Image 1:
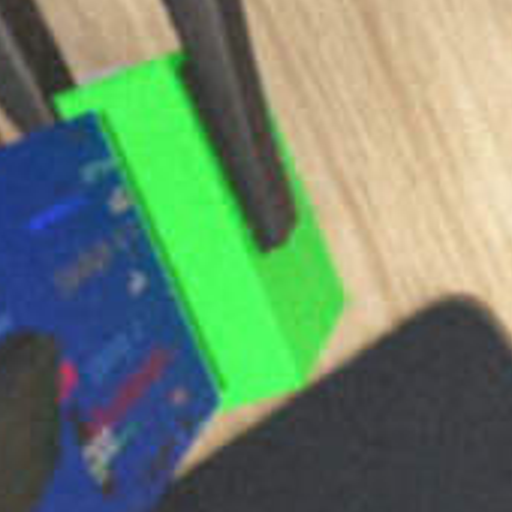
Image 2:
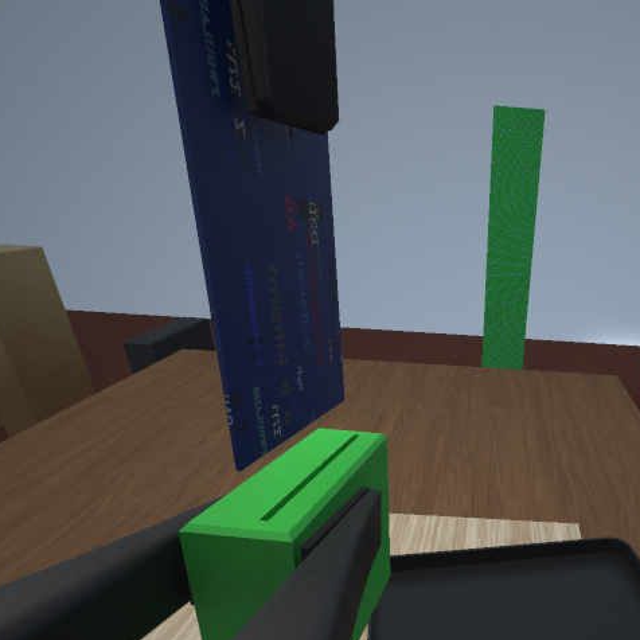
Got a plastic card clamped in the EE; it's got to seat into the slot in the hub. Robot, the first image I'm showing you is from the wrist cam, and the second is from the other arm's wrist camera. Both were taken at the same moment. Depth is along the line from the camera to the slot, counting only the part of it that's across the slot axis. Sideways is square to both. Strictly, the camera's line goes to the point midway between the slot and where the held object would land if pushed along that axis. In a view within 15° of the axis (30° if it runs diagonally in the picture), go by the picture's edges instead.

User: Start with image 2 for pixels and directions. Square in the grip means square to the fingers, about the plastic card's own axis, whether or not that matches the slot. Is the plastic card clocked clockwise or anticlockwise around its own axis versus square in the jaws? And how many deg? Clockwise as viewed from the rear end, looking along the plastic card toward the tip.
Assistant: anticlockwise, 24°
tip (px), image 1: (157, 260)
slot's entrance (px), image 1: (164, 255)
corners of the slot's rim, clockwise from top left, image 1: (97, 115), (106, 111), (227, 386), (218, 389)
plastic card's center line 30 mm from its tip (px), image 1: (90, 319)
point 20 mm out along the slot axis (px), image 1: (124, 290)
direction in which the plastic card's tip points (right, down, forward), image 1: [0.12, -0.31, 0.94]
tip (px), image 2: (302, 428)
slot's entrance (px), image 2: (320, 468)
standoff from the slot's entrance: 10.3 mm
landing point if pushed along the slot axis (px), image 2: (305, 469)
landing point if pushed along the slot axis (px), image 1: (176, 244)
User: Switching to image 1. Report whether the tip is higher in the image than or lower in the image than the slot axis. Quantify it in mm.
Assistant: higher, 2.2 mm
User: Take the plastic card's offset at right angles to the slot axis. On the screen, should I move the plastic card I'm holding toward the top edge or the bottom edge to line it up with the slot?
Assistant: bottom
